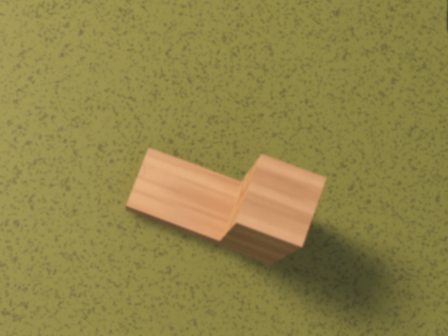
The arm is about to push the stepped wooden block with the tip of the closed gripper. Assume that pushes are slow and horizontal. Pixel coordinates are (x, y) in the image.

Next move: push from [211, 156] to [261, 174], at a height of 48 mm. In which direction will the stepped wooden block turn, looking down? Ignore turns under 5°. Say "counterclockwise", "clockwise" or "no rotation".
clockwise
